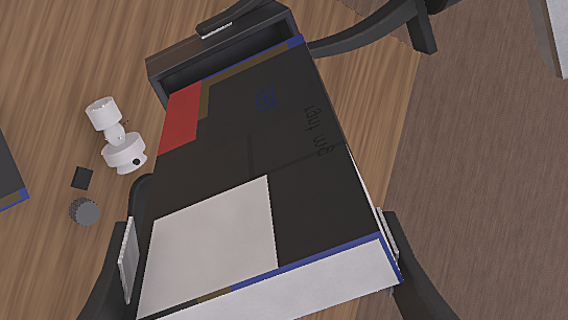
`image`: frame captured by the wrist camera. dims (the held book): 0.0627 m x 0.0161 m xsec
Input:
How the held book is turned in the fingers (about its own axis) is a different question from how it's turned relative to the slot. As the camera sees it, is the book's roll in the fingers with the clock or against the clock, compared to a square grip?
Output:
against the clock
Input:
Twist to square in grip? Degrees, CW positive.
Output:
+24°
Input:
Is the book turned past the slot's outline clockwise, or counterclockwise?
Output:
counterclockwise
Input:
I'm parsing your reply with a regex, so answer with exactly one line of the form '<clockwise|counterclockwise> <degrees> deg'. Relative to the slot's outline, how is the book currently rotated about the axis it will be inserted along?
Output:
counterclockwise 3 deg
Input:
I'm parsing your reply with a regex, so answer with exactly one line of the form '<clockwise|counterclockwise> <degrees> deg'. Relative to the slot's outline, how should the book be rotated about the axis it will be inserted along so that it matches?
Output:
clockwise 3 deg
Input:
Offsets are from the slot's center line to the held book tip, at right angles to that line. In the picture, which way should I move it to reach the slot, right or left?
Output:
left
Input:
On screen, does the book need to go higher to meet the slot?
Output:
Yes
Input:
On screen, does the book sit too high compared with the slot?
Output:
No
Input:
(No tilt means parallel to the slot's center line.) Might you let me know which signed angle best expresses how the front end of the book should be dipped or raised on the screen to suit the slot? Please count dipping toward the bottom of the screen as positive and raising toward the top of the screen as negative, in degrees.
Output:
+7°
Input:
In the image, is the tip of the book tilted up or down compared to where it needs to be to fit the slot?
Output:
up
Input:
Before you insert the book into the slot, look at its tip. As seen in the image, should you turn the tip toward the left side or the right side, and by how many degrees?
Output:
The left side, 11 degrees
